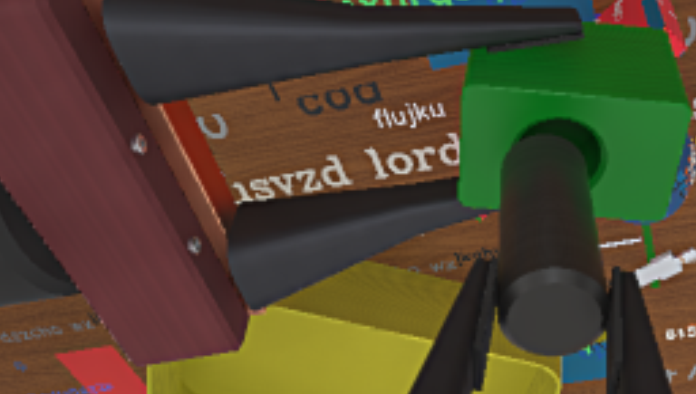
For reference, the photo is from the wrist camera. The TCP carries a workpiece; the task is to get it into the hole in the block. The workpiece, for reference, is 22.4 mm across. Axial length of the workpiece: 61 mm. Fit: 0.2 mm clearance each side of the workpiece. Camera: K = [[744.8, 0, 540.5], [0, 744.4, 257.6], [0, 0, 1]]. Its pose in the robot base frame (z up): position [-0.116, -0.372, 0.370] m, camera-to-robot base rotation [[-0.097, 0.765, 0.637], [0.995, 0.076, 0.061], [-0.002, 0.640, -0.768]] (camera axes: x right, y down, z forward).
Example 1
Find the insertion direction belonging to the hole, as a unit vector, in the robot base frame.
[-0.01, 0.00, -1.00]

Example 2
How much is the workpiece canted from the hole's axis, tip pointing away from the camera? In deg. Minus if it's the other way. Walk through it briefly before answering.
Tip at (543, 170)
50 mm back along its center line: (551, 285)
If it were straight, that would be at (543, 302)
The difference has a component of 15.9 px closer to the camera
At about 3.53 px/mm, that's 15.9 / 3.53 = 4.5 mm
Its back end leans asin(4.5 / 50) = 5° that way, so its tip points farther from the camera
=> 5

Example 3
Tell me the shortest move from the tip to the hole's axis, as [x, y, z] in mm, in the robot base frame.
[-1.9, 3.7, 0.0]

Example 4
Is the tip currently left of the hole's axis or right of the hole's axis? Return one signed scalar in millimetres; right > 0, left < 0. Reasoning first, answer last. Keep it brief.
Tip at (543, 170), hole at (558, 160)
Gap along the axis ≈ 2.3 mm
Pushed straight in, it lands at (543, 165)
Its miss has a component of 14.7 px left
Scale that way ≈ 3.81 px/mm
Offset = 14.7 / 3.81 = 3.9 mm
=> -3.9

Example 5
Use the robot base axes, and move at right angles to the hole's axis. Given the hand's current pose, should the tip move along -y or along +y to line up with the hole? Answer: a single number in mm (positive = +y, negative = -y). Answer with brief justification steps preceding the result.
Move right ≈ 3.9 mm, along [-0.12, 0.99, 0.00]
Move farther from the camera ≈ -1.5 mm, along [0.99, 0.12, -0.01]
y: 3.9 × 0.99 + -1.5 × 0.12 = 3.7 mm
=> 3.7

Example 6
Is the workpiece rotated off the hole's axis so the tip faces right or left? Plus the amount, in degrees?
Left, 2°

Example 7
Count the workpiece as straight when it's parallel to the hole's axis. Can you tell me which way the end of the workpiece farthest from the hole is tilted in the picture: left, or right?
Right

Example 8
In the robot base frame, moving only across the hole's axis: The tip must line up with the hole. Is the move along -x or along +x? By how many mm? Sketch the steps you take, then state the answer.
Move right ≈ 3.9 mm, along [-0.12, 0.99, 0.00]
Move farther from the camera ≈ -1.5 mm, along [0.99, 0.12, -0.01]
x: 3.9 × -0.12 + -1.5 × 0.99 = -2.0 mm
=> -x, 2.0 mm

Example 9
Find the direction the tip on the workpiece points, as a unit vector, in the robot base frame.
[0.09, -0.03, -1.00]

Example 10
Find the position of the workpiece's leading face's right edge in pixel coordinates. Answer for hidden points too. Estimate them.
(578, 168)

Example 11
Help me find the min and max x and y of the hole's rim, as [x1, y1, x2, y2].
[514, 121, 601, 195]

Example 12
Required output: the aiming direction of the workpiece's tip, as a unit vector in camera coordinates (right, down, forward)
[-0.03, -0.57, 0.82]

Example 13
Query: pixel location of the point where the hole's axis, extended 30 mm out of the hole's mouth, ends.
(559, 230)

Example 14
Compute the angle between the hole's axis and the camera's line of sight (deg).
33°
